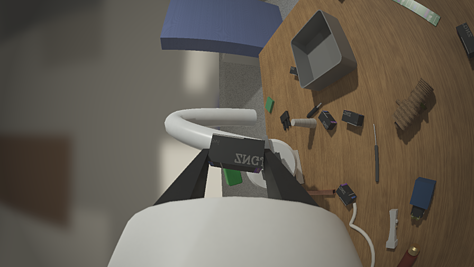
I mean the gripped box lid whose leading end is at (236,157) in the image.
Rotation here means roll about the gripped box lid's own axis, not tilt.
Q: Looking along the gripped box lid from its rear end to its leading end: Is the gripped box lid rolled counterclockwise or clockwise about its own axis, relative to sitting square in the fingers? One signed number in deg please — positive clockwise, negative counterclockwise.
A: 9

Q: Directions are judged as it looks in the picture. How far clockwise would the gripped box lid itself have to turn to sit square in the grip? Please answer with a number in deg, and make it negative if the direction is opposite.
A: -9
